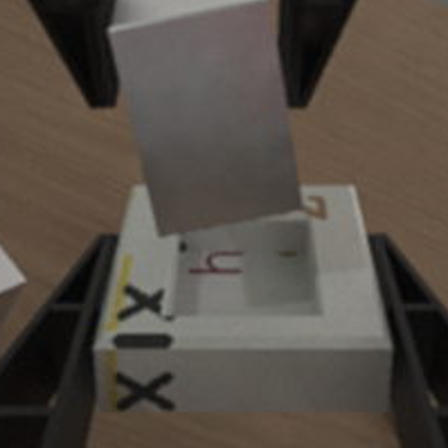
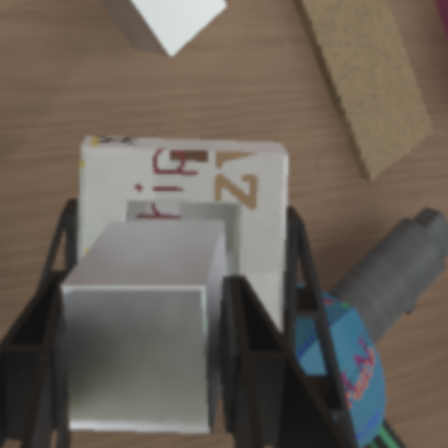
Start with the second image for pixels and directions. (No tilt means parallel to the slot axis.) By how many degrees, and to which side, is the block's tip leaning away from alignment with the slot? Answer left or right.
9 degrees, right
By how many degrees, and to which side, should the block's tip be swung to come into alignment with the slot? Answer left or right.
9 degrees, left
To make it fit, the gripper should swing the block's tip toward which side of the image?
Left
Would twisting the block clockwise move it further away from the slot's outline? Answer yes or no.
No
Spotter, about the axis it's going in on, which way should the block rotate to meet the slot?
Clockwise
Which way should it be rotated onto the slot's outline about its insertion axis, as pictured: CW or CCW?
CW
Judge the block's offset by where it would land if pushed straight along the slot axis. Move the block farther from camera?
Yes
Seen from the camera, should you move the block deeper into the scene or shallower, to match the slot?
Deeper
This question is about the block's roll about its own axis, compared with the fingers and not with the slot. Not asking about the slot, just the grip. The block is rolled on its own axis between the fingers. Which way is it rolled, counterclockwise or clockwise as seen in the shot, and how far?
Counterclockwise, 5°
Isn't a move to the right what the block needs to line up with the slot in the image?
Yes
